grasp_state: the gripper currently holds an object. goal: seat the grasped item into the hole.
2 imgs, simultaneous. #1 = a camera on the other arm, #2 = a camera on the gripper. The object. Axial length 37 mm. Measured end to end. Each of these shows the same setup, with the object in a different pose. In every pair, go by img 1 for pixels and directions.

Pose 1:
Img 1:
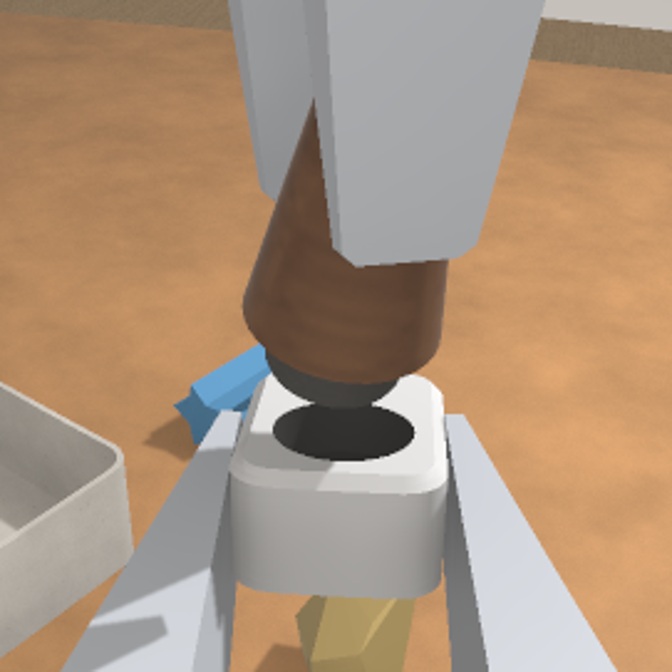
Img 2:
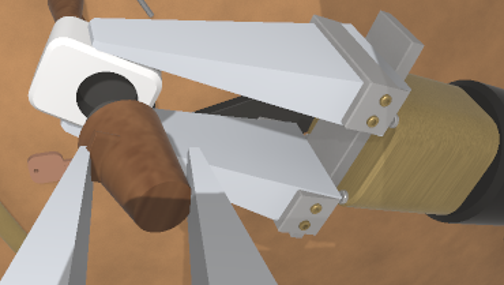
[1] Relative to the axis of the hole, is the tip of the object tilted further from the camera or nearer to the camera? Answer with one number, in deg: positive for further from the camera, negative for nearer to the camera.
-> 19

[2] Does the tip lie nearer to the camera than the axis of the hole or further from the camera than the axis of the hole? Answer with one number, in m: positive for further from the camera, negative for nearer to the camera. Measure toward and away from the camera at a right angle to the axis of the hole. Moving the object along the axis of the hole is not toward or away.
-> -0.0025
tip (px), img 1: (332, 363)

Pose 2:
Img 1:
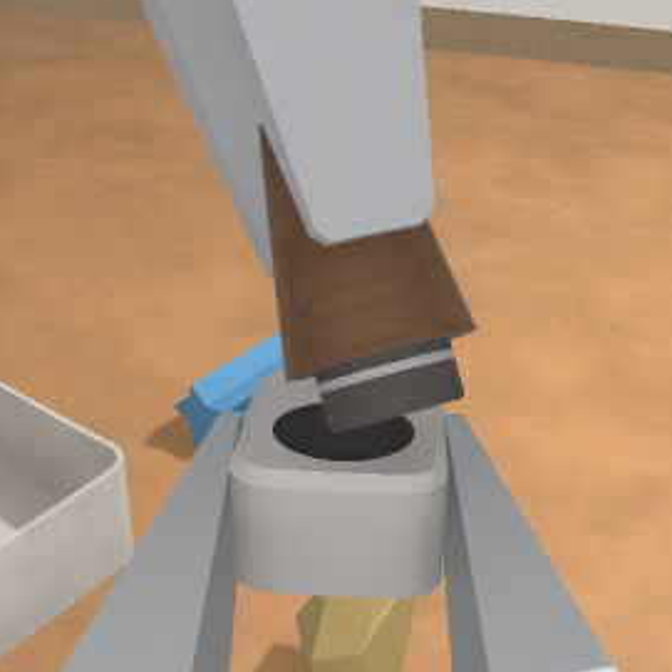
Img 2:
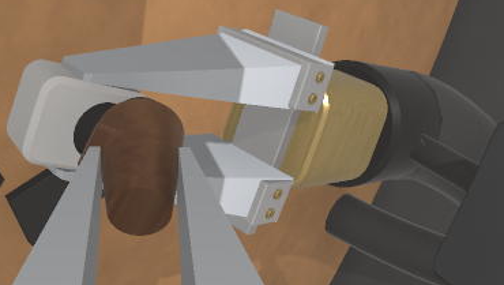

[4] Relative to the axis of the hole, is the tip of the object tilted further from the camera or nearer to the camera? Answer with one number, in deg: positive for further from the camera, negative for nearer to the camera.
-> -24

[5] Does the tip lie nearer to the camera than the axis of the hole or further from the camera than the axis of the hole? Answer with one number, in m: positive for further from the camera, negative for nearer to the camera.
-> -0.0070
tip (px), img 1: (398, 416)

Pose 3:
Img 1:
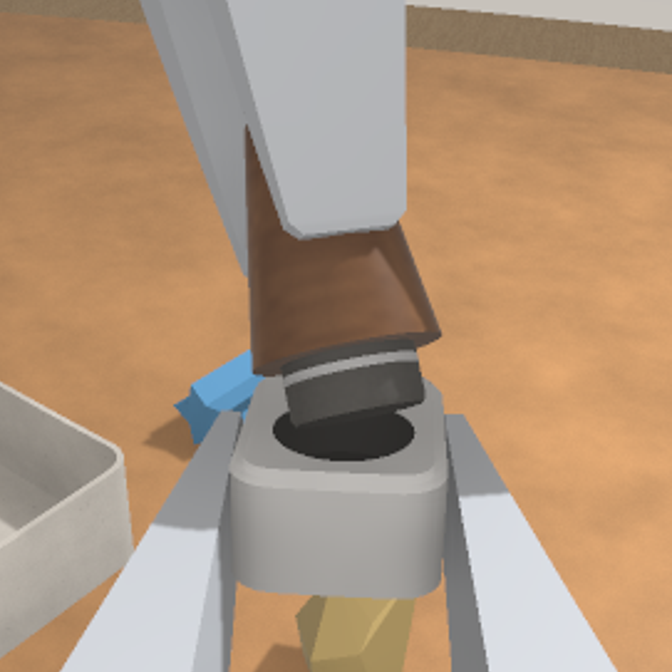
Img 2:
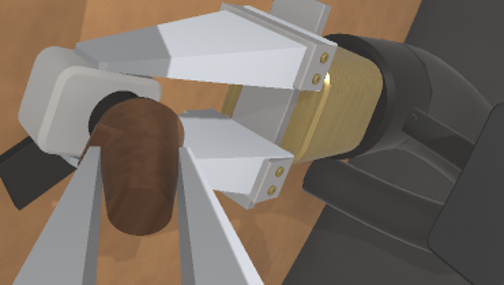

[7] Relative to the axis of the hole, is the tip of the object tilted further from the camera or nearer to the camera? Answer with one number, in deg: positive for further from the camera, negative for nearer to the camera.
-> -28

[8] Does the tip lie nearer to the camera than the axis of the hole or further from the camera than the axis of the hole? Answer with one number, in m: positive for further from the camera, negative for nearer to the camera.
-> -0.0045
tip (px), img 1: (359, 415)
